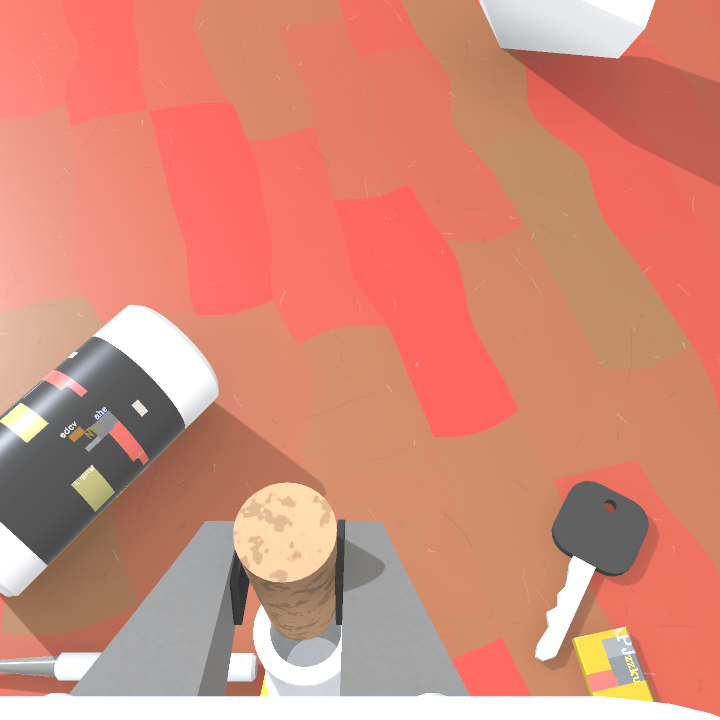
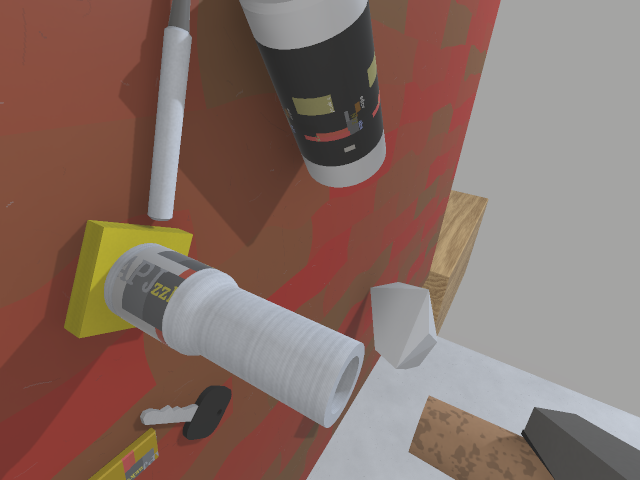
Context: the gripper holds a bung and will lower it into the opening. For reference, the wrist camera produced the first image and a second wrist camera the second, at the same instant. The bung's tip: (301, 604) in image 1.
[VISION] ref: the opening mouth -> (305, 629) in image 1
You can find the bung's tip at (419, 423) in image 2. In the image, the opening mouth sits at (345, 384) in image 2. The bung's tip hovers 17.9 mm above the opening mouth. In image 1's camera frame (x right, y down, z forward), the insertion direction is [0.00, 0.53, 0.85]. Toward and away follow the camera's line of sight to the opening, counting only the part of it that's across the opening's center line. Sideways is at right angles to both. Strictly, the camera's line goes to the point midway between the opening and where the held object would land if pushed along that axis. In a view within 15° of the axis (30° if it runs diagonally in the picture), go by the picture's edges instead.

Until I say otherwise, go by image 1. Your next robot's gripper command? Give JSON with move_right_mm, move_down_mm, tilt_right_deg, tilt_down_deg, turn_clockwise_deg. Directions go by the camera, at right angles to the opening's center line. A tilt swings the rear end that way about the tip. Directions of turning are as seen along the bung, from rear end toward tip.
{"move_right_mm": -0.3, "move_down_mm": 0.1, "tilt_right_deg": 0, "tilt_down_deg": 0, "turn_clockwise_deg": 0}
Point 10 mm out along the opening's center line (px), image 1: (302, 616)
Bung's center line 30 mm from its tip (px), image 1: (289, 550)
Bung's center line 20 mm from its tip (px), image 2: (518, 474)
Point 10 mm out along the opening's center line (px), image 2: (385, 404)
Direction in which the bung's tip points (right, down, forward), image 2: [-0.86, -0.30, 0.41]
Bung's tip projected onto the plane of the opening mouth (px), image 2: (345, 385)
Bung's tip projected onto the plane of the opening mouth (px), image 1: (307, 628)
